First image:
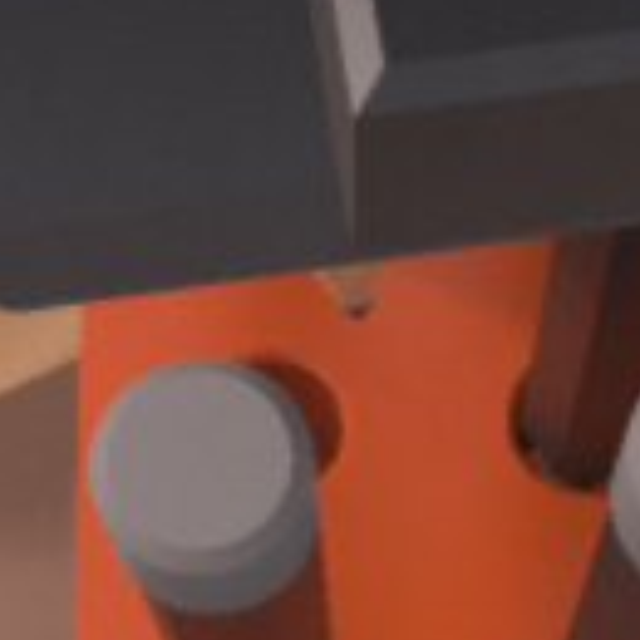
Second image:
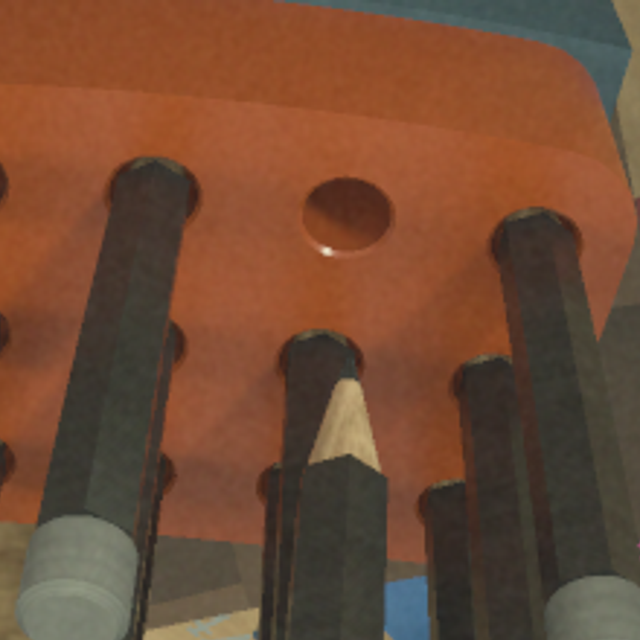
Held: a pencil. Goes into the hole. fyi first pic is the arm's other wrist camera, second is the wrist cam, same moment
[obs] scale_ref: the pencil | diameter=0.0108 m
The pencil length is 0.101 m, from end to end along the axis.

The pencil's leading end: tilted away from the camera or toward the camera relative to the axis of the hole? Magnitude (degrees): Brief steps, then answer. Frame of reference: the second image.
If it were straight, the pencil would be seen about 38° from end-on
It's seen about 36° from end-on
Its rear end leans 38 - 36 = 2° toward the camera, so its leading end points away from the camera
Answer: 2° away
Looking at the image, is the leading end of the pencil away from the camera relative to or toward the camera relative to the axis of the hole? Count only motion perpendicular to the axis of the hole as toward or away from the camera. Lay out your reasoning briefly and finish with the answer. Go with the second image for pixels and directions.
The second image: leading end at (349, 360), hole at (346, 218)
The first image: leading end at (357, 313), hole at (271, 426)
Let g be the gap along the axis, d the offset away from the second image's camera, and s the offset to the right in the second image
s ≈ 0.4 mm
In the second image it looks 17.9 mm out along the axis: 0.53 g + 0.85 d = 17.9
In the first image it looks 7.4 mm across the axis (right is positive): 1.0 d - 0.01 s = 7.4
Solving: g = 21.9 mm, d = 7.4 mm
Answer: Away
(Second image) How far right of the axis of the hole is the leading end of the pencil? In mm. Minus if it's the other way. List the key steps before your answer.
Leading end at (349, 360), hole at (346, 218)
Gap along the axis ≈ 21.9 mm
Pushed straight in, it lands at (349, 263)
Its miss has a component of 2.7 px right
Scale that way ≈ 7.49 px/mm
Offset = 2.7 / 7.49 = 0.4 mm
Answer: +0.4
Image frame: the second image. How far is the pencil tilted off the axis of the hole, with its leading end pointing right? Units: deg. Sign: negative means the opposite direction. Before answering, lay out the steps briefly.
Leading end at (349, 360)
30 mm back along its center line: (340, 521)
If it were straight, that would be at (349, 528)
The difference has a component of 9.2 px left
At about 9.24 px/mm, that's 9.2 / 9.24 = 1.0 mm
Its rear end leans asin(1.0 / 30) = 2° that way, so its leading end points right
Answer: +2
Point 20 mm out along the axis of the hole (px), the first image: (258, 343)
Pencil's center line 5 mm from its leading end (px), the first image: (354, 291)
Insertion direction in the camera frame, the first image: [0.02, 0.30, 0.96]
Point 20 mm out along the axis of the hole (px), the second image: (346, 303)
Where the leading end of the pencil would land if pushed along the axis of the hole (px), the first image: (360, 406)
